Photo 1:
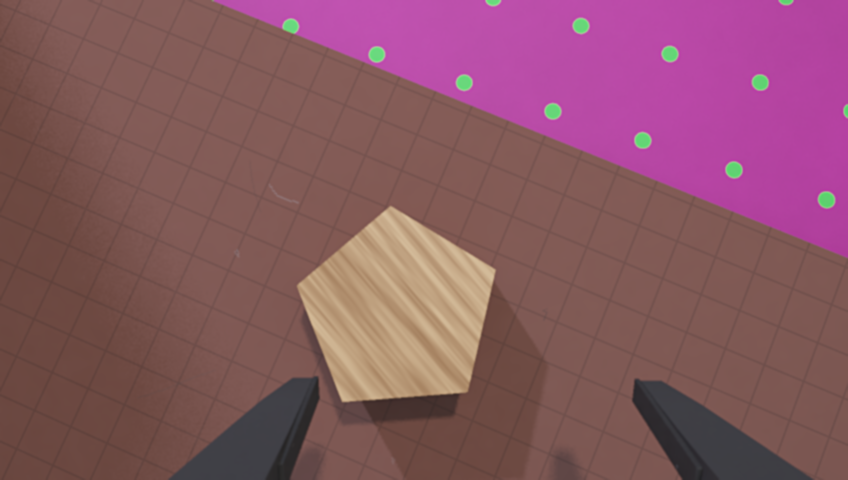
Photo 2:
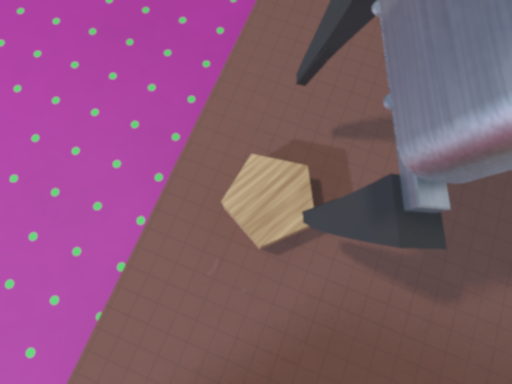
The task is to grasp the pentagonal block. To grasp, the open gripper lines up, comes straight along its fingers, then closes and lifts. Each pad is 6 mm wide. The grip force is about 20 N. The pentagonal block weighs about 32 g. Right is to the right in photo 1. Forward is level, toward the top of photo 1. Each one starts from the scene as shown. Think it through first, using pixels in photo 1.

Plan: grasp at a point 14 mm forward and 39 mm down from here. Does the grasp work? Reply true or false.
Open fingertips: [346, 316] and [585, 318]
Their height above the table: 19 mm
Way in: a finger hits the pentagonal block at [343, 331].
Answer: false

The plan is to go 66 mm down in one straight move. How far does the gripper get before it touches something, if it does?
Path of the gripper's tip: [475, 388] to [460, 352]
Height above the table: 57 mm to -8 mm
After 34 mm, a finger hits the pentagonal block at [342, 373].
Answer: About 34 mm

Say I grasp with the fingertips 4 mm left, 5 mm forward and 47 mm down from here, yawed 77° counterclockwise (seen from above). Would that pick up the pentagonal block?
Open fingertips: [423, 456] and [476, 232]
Their height above the table: 10 mm
Way in: clear.
The fingers overlap it by 14 mm from their tips.
Width at the pads: 41 mm
Once gripped, the pads press on it about 20° from head-on.
Weight: about 32 g
Center of mass: [400, 308]
The pads can hold that.
Answer: Yes.

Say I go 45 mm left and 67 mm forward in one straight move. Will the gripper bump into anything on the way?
Path of the gripper's tip: [475, 388] to [288, 110]
Height above the table: 57 mm to 57 mm
Nothing is in the way.
Answer: No.

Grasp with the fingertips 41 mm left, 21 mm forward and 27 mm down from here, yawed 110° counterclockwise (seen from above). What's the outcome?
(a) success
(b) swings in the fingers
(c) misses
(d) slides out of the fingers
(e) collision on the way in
Open fingertips: [282, 178] and [365, 418]
Their height above the table: 30 mm
Way in: clear.
Between the pads: nothing. They close 7 mm short of it.
Answer: c

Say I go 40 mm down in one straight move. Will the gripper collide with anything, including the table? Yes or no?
Path of the gripper's tip: [475, 388] to [465, 363]
Height above the table: 57 mm to 18 mm
After 34 mm, a finger hits the pentagonal block at [342, 373].
Answer: Yes

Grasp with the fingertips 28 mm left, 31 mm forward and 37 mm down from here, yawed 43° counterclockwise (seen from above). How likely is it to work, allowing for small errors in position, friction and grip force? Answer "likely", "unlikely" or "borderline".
Open fingertips: [285, 341] and [460, 181]
Their height above the table: 20 mm
Way in: clear.
The fingers overlap it by 4 mm from their tips.
Width at the pads: 45 mm
Once gripped, the pads press on it about 20° from head-on.
Weight: about 32 g
Center of mass: [400, 308]
The pads can hold that.
Answer: likely

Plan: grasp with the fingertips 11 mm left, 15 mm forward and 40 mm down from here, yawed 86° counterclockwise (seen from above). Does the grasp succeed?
Open fingertips: [421, 435] and [438, 198]
Their height above the table: 17 mm
Way in: clear.
The fingers overlap it by 7 mm from their tips.
Width at the pads: 49 mm
Once gripped, the pads press on it about 20° from head-on.
Weight: about 32 g
Center of mass: [400, 308]
The pads can hold that.
Answer: Yes
